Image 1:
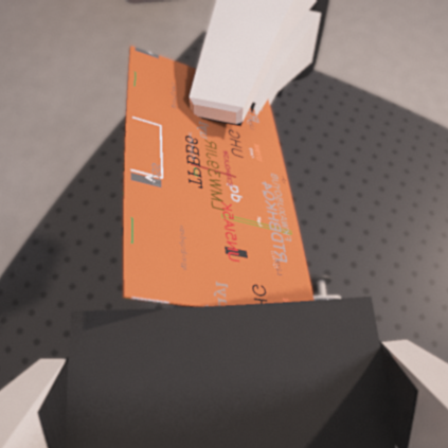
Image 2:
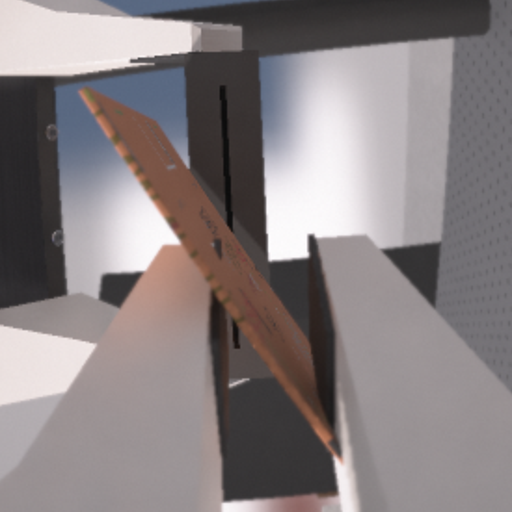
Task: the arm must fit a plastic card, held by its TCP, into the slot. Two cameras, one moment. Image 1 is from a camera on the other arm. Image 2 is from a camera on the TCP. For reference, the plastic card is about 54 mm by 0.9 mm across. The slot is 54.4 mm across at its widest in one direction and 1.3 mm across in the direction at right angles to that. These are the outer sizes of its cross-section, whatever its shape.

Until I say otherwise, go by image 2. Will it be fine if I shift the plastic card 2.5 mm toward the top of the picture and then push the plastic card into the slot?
No. Tilt the plastic card's back end 3° toward the bottom of the picture, pivoting on its tip. Turn it 31° clockwise, as seen from its back end. Then make that move, and slide it straight in.

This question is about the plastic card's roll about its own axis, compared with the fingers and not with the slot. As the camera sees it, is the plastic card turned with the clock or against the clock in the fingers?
against

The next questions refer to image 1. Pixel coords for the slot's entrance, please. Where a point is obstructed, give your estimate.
[222, 317]

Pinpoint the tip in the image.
[232, 311]

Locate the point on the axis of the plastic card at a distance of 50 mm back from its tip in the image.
[212, 149]

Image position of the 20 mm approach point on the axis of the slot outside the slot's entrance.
[218, 242]

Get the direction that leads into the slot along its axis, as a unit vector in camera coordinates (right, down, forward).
[0.07, 0.89, -0.46]

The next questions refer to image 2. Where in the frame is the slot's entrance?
[229, 220]

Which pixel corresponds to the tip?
[229, 233]

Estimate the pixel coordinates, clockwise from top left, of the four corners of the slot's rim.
[219, 90], [226, 90], [239, 343], [233, 344]

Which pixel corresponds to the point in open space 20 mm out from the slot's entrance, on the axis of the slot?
[229, 235]

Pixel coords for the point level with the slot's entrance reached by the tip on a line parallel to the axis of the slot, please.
[229, 232]

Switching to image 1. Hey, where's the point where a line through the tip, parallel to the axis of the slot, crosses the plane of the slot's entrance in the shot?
[233, 316]
